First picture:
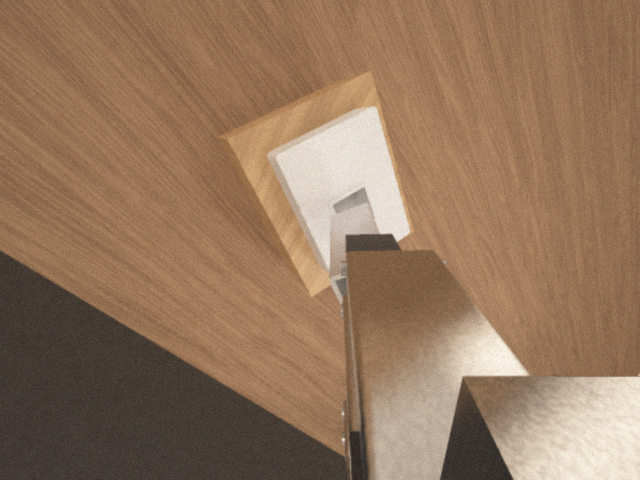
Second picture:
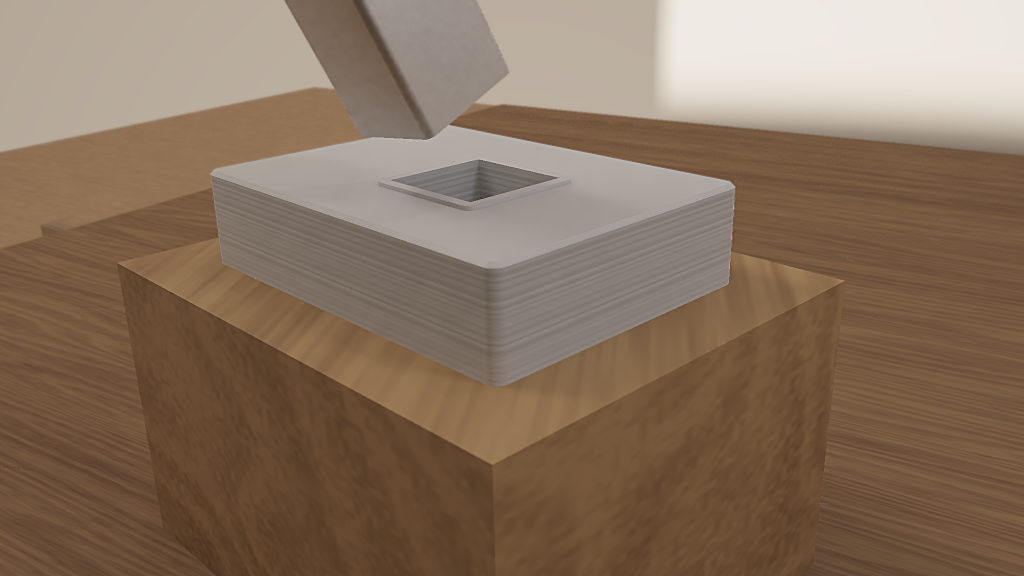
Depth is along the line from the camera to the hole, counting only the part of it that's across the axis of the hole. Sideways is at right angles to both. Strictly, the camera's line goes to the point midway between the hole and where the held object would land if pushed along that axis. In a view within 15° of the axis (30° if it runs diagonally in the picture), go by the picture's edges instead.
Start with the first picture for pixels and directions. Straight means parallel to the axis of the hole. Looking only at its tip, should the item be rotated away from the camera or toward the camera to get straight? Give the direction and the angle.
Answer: Toward the camera, 21°
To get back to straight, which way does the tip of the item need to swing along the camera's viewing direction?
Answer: Toward the camera
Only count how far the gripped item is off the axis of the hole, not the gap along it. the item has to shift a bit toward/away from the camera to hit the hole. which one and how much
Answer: away, 8 mm
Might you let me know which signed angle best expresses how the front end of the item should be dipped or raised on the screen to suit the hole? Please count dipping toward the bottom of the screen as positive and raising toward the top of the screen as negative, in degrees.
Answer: +15°
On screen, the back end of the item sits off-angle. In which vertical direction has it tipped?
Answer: Down
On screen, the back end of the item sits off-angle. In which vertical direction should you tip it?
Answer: Up
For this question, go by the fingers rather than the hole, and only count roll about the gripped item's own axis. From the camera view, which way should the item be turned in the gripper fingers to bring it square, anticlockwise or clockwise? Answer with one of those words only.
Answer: clockwise
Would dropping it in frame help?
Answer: No
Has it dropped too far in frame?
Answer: Yes
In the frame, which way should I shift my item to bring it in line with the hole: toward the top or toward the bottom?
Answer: top
